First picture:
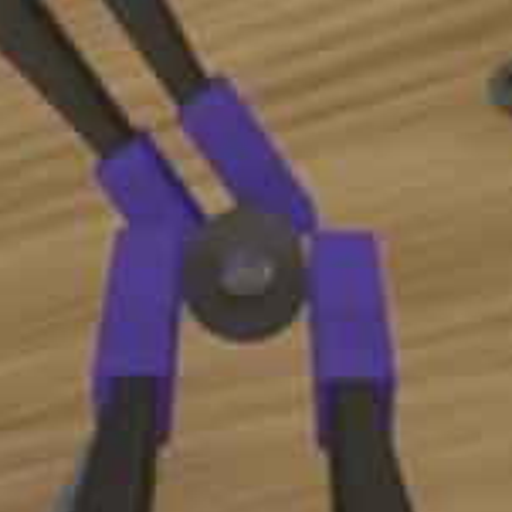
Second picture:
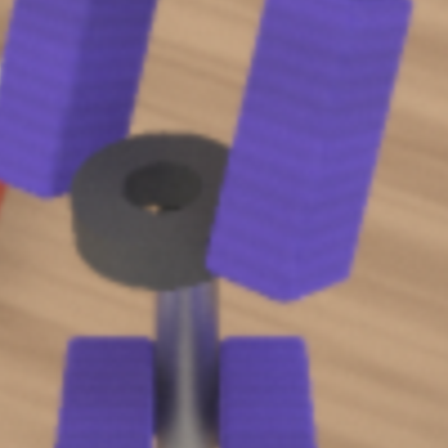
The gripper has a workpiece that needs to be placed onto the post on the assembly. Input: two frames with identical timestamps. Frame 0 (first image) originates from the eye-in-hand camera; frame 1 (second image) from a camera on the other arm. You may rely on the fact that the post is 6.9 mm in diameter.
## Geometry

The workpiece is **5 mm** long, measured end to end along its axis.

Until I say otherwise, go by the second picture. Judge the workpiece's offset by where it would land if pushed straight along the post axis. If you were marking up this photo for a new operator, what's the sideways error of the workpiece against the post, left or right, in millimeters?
Left, 2 mm
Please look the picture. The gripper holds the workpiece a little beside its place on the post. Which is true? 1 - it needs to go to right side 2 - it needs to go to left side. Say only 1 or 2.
1
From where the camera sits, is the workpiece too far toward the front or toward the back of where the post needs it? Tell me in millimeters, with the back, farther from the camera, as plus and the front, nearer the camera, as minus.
-3 mm
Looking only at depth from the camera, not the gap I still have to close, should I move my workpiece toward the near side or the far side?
Toward the far side.
